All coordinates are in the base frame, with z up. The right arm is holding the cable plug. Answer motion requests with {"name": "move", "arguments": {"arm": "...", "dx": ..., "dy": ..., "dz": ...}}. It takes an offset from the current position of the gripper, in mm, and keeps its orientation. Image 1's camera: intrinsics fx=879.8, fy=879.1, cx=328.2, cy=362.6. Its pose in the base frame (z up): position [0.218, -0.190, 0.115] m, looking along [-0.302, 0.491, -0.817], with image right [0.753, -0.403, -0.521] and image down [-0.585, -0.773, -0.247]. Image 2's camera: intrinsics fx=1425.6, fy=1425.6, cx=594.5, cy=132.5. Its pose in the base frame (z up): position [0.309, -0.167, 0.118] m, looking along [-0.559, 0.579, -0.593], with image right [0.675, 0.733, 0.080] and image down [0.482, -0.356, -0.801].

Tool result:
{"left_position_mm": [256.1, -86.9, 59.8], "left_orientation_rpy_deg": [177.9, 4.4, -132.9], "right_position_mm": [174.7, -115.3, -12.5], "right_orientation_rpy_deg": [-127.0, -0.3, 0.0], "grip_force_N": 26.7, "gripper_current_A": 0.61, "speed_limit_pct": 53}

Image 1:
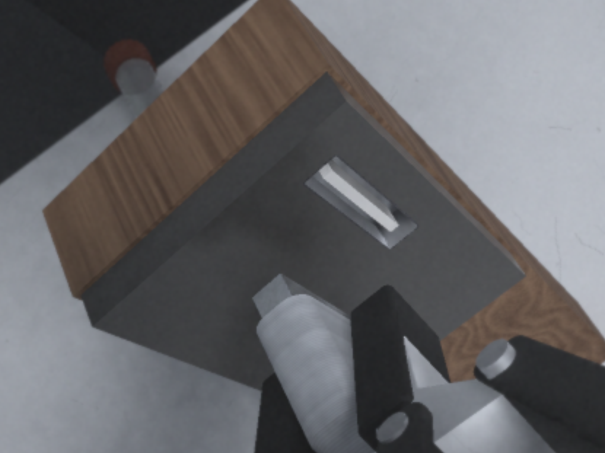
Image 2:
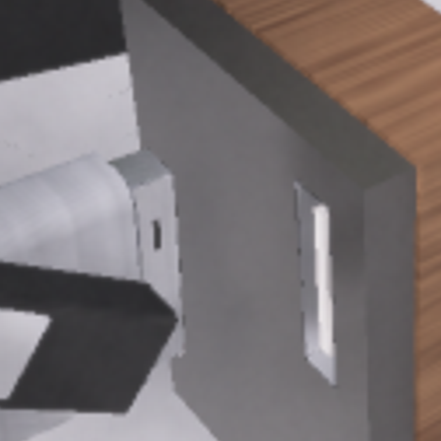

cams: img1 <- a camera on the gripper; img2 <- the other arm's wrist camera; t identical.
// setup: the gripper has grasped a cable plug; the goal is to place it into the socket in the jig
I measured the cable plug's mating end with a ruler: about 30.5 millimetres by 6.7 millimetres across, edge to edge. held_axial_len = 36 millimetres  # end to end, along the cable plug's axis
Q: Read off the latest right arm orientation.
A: [-127.0, -0.3, 0.0]
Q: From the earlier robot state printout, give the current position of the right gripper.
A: [174.7, -115.3, -12.5]
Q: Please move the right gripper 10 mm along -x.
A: {"name": "move", "arguments": {"arm": "right", "dx": -10.0, "dy": 0.0, "dz": 0.0}}
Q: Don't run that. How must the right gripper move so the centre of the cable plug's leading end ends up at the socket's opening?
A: {"name": "move", "arguments": {"arm": "right", "dx": 18.0, "dy": 11.2, "dz": 0.7}}
